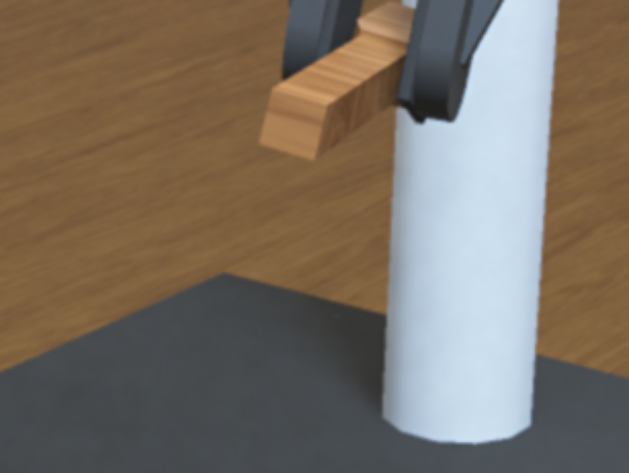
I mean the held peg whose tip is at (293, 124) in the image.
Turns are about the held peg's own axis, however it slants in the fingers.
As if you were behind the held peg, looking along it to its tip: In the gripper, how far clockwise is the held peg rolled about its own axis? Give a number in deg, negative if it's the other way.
-6
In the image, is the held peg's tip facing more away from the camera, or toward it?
toward
